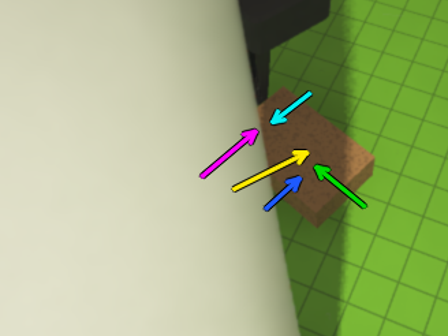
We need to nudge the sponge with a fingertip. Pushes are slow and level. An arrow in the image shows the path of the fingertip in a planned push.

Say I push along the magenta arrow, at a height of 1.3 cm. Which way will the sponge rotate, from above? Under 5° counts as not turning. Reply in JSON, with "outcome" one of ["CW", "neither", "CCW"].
{"outcome": "CW"}
